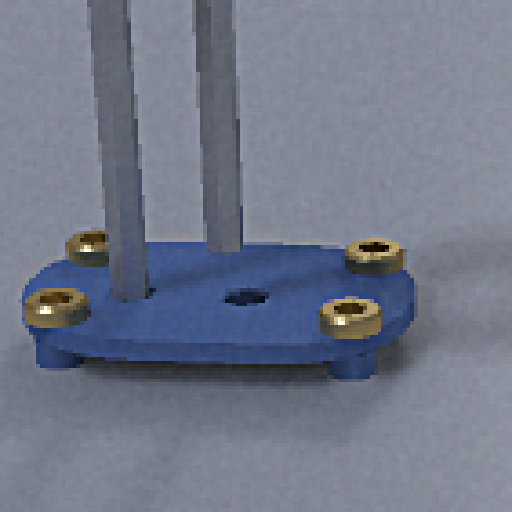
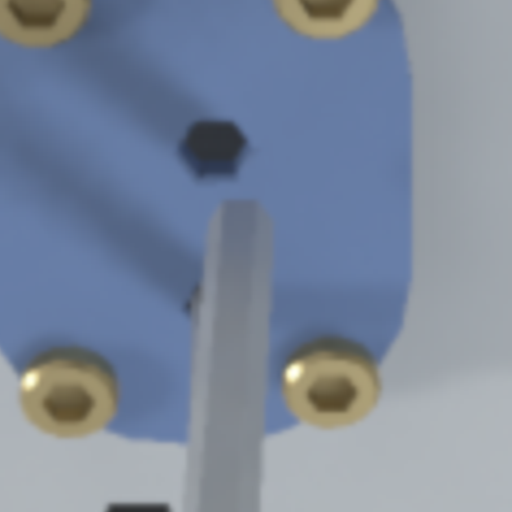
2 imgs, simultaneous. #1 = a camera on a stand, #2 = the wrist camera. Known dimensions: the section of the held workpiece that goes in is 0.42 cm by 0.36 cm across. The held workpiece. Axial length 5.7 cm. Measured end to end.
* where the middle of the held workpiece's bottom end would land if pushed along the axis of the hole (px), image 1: [227, 301]
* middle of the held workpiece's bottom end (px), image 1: [225, 250]
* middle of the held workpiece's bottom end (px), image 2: [241, 220]
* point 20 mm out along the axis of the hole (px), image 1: [235, 114]
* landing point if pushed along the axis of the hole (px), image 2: [240, 171]
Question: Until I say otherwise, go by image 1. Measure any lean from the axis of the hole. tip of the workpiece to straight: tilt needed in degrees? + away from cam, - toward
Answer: +3°
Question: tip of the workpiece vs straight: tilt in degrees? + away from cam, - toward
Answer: -3°
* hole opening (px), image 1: [245, 296]
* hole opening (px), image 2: [215, 151]
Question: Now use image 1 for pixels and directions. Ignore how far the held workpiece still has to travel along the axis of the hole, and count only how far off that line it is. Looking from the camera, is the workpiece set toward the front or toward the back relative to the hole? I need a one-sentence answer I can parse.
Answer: It is set toward the front.
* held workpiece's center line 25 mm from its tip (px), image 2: [223, 474]
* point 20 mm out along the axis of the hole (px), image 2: [215, 336]
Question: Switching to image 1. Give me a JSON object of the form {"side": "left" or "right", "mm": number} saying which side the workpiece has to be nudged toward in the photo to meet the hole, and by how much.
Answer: {"side": "right", "mm": 2}
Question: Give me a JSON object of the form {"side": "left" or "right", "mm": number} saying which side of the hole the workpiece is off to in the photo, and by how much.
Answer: {"side": "left", "mm": 2}
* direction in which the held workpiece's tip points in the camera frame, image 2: [-0.01, -0.51, 0.86]
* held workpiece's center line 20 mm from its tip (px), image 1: [216, 61]
